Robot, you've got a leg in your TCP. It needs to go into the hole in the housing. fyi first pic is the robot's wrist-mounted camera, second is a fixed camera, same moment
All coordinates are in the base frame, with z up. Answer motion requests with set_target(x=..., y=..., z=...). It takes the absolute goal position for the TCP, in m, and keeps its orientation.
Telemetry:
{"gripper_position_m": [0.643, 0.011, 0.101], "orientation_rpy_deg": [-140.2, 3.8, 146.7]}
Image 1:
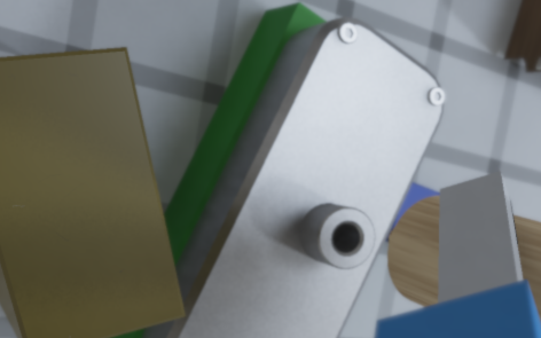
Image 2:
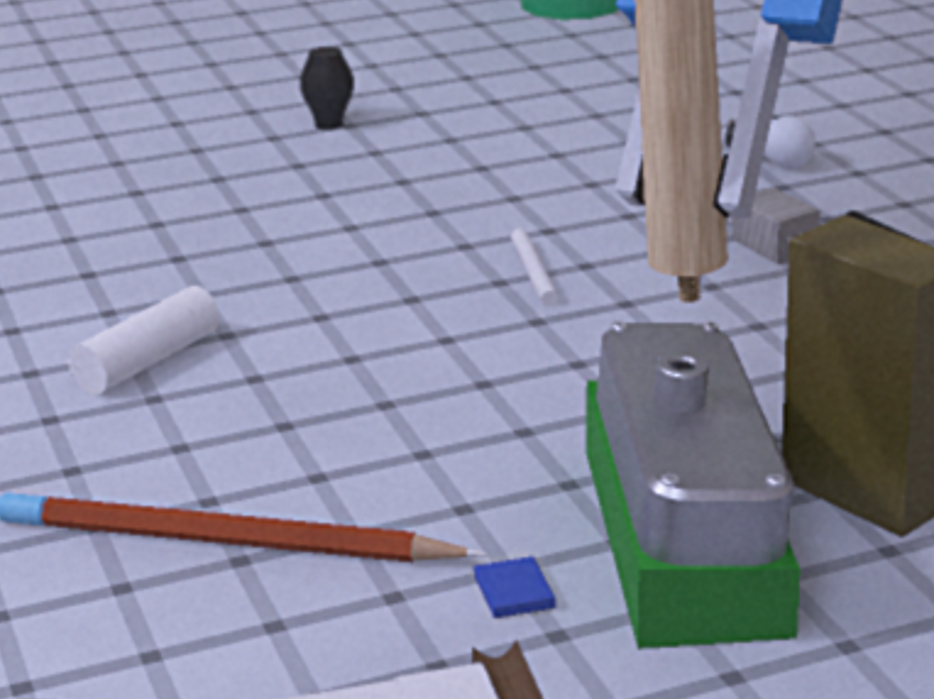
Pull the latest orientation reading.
[-140.2, 3.8, 146.7]
